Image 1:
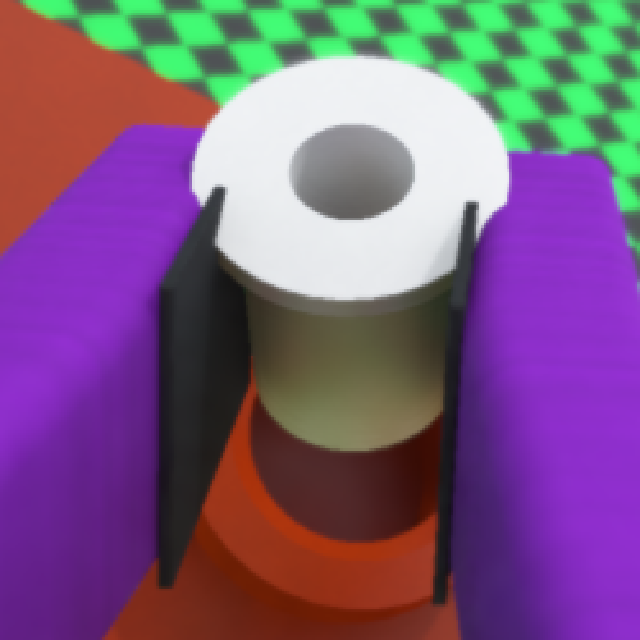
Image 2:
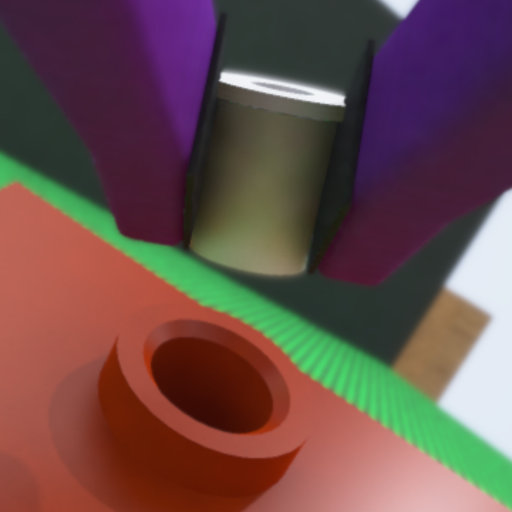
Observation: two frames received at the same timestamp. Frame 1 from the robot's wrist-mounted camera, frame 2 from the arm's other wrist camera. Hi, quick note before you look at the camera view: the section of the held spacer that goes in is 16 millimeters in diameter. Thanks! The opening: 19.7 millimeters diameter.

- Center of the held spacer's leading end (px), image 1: (356, 361)
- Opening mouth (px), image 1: (363, 427)
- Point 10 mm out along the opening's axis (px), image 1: (385, 398)
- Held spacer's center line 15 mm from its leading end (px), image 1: (354, 244)
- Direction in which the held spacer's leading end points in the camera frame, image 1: [-0.08, 0.67, 0.74]
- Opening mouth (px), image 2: (217, 374)
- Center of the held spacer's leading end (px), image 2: (247, 255)
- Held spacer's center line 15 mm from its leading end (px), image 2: (269, 149)
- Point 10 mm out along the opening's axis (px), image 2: (245, 324)
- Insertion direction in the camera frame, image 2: [-0.37, 0.79, 0.49]
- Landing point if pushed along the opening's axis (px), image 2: (189, 364)
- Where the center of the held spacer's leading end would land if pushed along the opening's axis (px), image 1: (313, 426)

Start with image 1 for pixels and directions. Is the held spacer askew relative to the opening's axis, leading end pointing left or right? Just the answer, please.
Right

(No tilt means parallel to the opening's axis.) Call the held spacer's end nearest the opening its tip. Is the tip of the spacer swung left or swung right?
It's swung right.

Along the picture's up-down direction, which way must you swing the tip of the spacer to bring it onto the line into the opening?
Upward

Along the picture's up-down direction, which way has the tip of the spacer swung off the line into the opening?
Downward

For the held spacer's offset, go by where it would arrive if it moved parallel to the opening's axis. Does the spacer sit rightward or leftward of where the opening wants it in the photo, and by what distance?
Leftward, 4.5 mm

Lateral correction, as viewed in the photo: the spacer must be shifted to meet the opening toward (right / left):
Right
